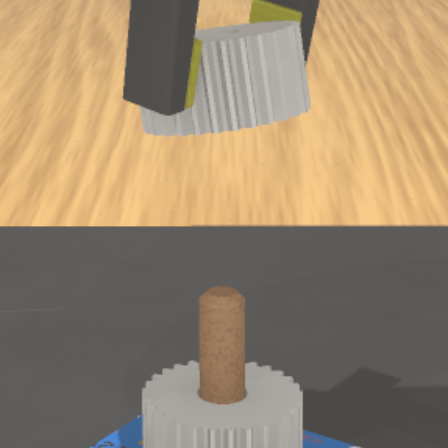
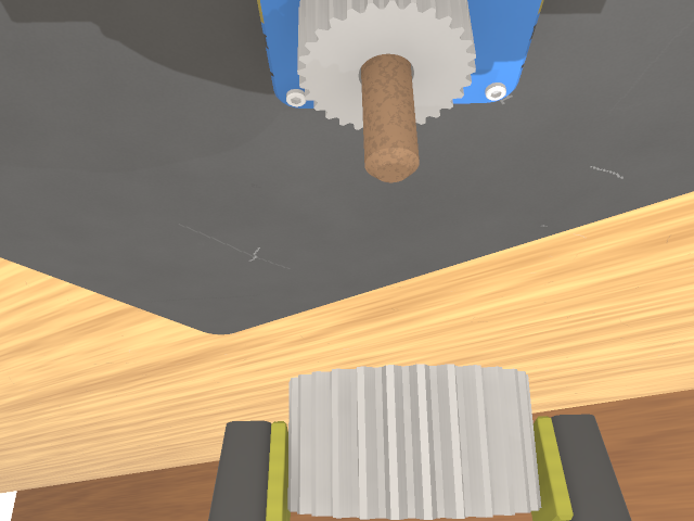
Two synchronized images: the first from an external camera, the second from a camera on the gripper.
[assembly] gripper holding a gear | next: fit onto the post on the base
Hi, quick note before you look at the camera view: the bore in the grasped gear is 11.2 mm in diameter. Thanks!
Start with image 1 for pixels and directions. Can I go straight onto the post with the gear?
Not yet. Swing the gear's rear end 8 degrees right and 6 degrees towards the camera, pivoting on its leading end. Shift the gear 1 mm left and 1 mm away from the camera. Then push it straight on.

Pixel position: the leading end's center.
[226, 118]

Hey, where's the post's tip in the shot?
[221, 291]

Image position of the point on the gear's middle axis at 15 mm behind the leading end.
[216, 48]

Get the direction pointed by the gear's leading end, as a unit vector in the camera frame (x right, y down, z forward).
[0.15, 0.98, 0.11]

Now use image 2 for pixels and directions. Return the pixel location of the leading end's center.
[406, 379]

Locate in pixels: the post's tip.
[392, 173]

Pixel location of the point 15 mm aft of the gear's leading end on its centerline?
[411, 484]

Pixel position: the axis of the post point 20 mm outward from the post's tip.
[398, 271]

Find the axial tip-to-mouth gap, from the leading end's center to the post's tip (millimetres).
39 mm

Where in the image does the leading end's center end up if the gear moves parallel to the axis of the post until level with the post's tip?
[393, 168]

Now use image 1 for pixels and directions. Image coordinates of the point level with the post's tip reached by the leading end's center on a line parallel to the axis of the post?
[227, 292]

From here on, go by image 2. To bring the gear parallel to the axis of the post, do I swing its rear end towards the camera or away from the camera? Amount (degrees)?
Towards, 10 degrees

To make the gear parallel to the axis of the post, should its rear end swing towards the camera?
Yes
